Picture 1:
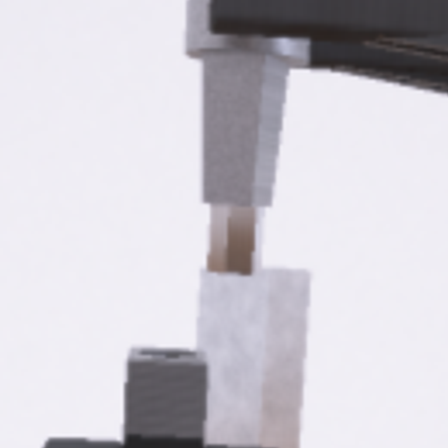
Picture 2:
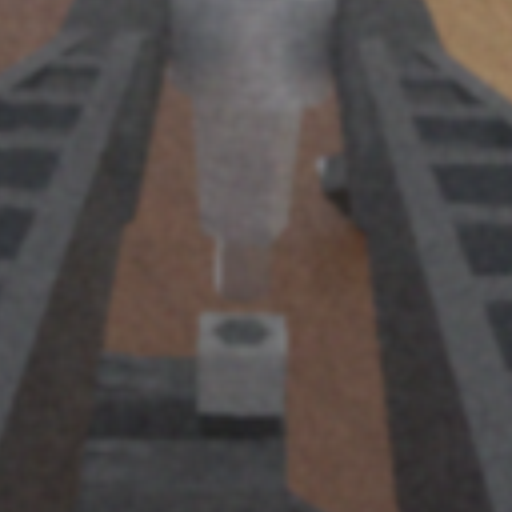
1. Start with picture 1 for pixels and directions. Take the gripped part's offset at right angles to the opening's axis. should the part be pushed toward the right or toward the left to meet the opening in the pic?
toward the left

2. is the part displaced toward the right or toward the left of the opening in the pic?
toward the right
